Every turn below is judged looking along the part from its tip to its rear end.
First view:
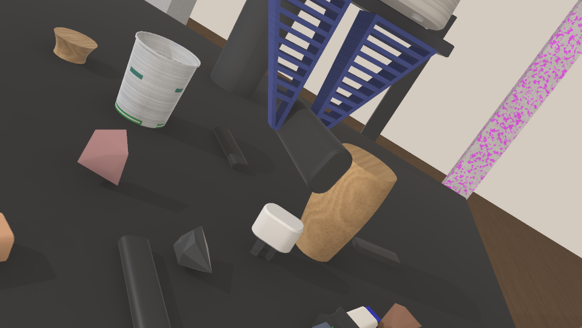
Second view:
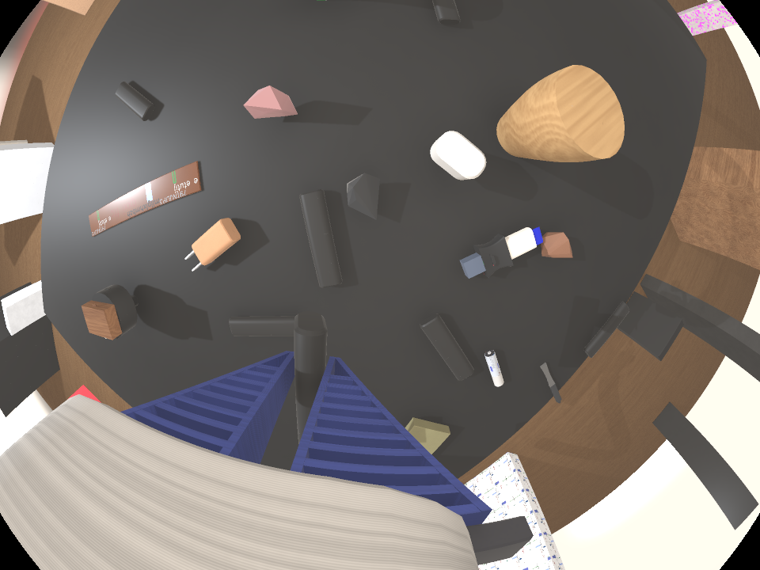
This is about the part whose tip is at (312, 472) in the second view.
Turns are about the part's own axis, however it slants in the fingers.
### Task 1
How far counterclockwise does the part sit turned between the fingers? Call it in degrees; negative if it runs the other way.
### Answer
-15
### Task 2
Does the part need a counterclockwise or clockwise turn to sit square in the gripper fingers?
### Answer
counterclockwise
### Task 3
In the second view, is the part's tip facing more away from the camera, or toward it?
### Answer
away
